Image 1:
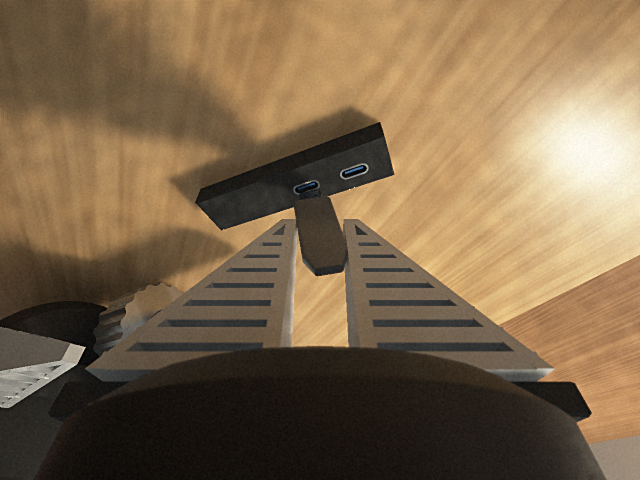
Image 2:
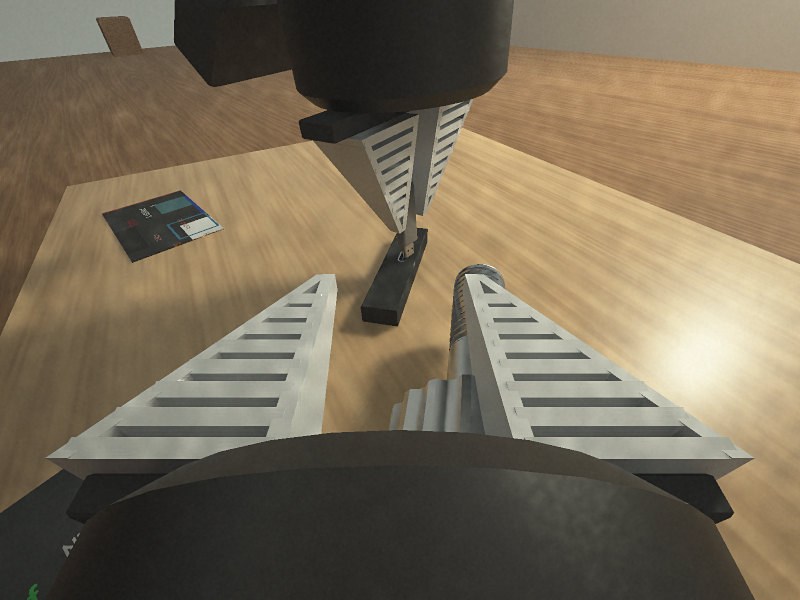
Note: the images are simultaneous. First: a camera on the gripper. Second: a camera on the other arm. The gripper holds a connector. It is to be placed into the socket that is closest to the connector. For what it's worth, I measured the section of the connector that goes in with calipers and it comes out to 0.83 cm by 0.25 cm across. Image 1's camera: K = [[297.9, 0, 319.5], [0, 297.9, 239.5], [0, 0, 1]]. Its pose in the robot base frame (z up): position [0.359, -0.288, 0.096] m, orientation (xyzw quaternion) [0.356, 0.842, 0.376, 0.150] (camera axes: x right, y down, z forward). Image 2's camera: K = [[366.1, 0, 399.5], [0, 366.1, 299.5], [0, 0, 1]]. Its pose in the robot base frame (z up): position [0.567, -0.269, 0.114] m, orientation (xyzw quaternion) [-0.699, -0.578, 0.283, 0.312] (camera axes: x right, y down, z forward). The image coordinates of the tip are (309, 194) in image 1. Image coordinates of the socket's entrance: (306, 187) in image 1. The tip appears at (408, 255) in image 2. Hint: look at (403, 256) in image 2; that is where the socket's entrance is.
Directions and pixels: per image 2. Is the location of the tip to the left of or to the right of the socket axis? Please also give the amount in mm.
Right, 3 mm
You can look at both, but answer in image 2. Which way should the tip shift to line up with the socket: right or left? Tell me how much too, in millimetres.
Left, 3 mm
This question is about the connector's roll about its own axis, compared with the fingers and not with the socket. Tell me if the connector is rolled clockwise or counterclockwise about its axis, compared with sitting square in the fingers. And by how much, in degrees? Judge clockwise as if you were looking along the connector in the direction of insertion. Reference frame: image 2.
Counterclockwise, 3.8°
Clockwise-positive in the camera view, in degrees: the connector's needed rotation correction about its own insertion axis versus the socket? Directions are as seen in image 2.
-18.8°
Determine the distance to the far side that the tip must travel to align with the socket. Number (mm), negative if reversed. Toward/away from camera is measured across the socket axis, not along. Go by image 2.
1
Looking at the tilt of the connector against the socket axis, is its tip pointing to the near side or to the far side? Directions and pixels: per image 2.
Near side
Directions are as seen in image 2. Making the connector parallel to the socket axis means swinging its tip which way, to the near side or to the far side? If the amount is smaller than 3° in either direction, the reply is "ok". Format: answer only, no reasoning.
Far side
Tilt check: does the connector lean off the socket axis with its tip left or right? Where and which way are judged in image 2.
Right
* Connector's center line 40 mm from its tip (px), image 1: (328, 269)
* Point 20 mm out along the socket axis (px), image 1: (305, 226)
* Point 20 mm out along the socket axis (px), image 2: (402, 221)
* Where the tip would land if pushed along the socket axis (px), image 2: (408, 256)
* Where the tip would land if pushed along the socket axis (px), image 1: (309, 192)
